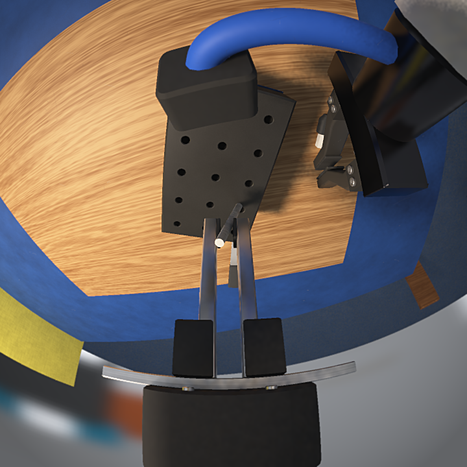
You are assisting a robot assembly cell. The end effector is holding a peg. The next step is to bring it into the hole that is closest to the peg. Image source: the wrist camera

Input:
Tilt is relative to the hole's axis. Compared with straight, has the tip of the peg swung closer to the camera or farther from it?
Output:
farther

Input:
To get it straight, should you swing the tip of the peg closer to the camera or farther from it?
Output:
closer

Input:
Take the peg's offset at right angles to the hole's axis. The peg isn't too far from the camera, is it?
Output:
No, it isn't.

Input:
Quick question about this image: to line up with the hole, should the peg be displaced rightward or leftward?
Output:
It should be displaced rightward.

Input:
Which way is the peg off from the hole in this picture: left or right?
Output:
left

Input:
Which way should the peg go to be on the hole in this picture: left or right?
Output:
right

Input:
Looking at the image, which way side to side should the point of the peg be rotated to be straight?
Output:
Left
